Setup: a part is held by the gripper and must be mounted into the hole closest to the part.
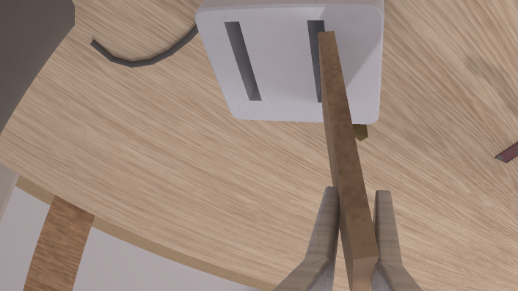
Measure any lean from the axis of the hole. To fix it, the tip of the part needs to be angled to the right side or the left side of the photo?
It needs to be angled to the right side.

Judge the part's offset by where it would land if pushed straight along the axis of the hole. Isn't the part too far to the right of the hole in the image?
Yes

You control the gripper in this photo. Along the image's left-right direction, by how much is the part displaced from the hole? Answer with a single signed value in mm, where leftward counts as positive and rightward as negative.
-3.4 mm

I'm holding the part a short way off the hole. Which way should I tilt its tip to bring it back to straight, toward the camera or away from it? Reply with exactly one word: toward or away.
toward

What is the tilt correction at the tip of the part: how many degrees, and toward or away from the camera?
3° toward the camera

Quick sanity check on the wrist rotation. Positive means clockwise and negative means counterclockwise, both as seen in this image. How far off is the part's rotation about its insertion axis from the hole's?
2°
